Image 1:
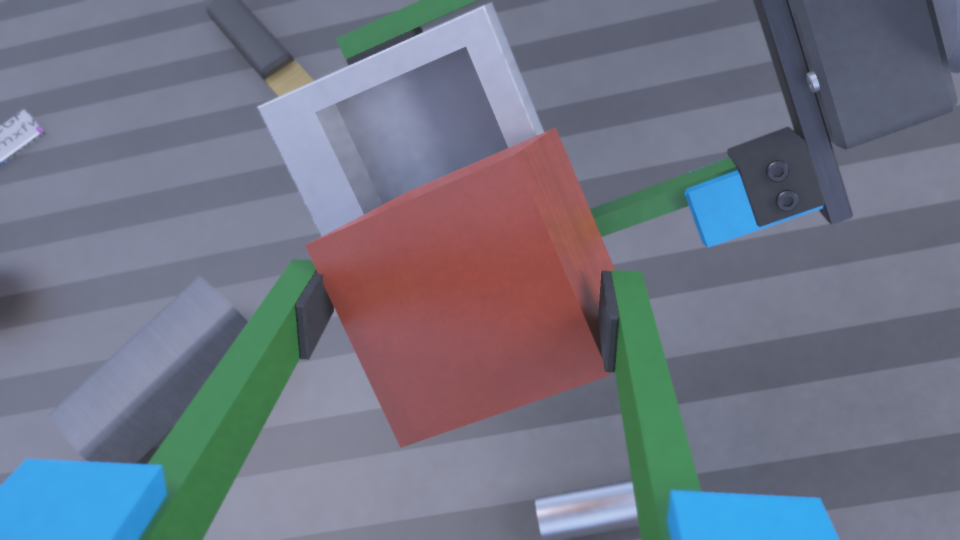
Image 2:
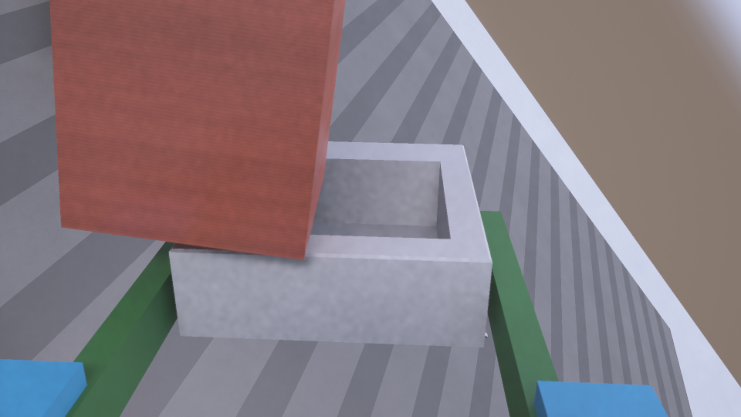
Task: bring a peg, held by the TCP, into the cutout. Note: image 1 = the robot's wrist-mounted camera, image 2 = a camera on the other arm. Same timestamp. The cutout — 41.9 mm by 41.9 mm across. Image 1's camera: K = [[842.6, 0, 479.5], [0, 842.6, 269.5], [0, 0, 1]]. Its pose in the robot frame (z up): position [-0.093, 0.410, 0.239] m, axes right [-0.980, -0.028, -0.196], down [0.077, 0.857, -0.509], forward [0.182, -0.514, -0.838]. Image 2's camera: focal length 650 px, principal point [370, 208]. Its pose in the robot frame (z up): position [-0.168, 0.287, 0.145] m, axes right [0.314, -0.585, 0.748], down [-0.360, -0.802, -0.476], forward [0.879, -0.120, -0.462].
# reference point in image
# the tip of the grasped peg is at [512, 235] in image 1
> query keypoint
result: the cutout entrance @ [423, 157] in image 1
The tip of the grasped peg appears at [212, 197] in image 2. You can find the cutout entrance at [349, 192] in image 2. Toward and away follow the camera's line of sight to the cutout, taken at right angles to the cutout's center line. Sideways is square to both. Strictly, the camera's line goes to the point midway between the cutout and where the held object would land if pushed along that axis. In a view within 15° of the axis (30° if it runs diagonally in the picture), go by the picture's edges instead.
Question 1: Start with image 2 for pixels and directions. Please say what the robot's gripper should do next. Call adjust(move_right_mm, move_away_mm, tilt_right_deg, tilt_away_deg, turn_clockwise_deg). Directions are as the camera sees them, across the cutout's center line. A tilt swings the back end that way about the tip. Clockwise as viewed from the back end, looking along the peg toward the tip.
adjust(28.5, 8.6, -8, 0, 2)

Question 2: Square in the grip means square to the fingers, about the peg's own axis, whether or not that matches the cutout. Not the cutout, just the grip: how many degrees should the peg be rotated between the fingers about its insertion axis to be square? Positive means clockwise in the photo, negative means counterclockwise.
25.2°

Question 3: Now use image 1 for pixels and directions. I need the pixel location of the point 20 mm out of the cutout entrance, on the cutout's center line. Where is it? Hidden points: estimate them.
[408, 176]

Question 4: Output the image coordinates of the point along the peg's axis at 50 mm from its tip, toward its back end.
[474, 283]

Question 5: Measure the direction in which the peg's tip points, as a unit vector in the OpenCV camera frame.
[0.18, -0.23, 0.96]

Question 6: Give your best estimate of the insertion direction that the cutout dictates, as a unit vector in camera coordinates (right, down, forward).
[0.11, -0.34, 0.93]

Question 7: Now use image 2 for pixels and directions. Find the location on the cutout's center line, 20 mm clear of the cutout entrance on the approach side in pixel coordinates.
[348, 103]

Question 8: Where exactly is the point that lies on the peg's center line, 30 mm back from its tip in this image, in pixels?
[220, 46]

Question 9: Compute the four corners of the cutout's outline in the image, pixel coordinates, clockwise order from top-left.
[272, 157], [440, 161], [450, 239], [232, 232]

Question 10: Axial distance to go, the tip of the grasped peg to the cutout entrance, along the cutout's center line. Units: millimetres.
4.0 mm

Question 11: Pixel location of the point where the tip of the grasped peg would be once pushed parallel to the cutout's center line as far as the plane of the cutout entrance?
[214, 215]

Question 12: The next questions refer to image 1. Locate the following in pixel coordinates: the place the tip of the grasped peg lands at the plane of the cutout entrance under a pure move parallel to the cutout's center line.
[513, 231]

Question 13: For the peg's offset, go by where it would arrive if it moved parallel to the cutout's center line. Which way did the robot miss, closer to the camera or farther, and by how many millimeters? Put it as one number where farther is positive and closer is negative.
+7.2 mm

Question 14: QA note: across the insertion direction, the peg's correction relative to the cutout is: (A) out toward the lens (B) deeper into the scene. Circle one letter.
A
